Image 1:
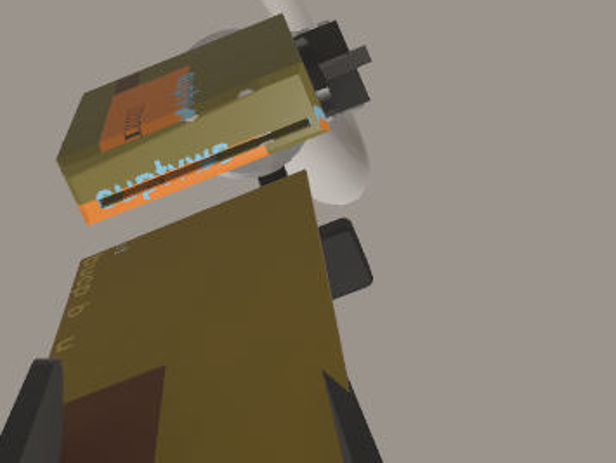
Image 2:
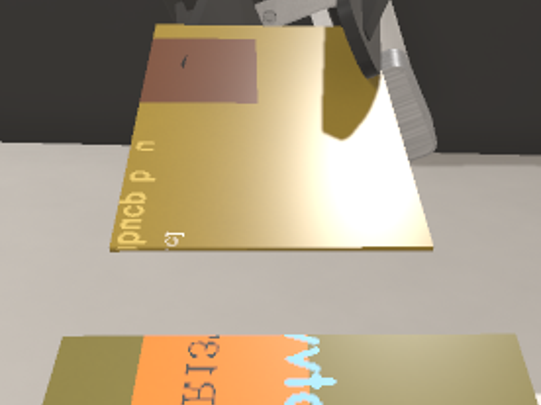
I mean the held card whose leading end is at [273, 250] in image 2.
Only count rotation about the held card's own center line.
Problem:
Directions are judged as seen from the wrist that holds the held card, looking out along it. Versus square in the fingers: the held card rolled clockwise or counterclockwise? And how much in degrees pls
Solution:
Counterclockwise, 25°
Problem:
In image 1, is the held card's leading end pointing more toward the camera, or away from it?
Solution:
Away
